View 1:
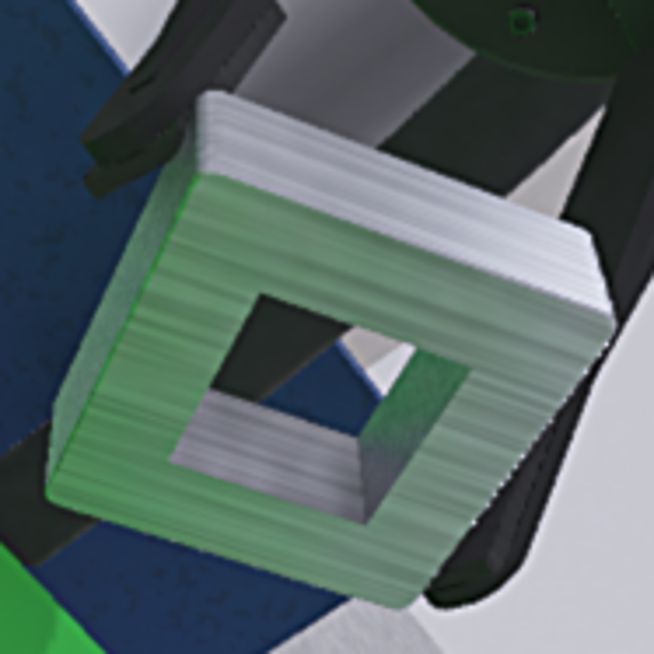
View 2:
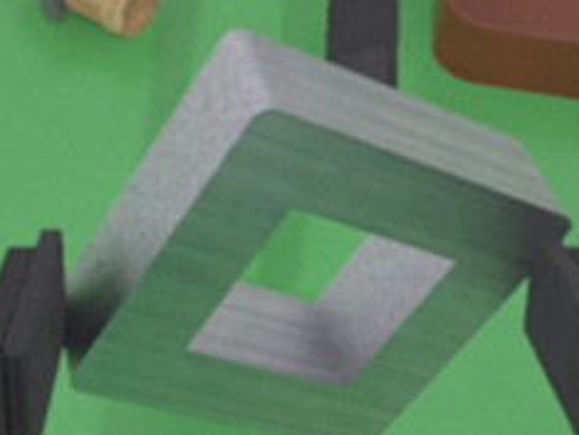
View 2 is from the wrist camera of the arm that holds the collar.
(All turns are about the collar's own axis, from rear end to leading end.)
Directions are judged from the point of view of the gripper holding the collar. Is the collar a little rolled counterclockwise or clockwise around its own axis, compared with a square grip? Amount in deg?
31 degrees clockwise

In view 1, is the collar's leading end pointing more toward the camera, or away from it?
Toward

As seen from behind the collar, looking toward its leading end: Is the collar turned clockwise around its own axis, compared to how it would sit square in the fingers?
Yes

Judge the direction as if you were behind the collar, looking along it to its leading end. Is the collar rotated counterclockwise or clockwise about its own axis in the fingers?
Clockwise
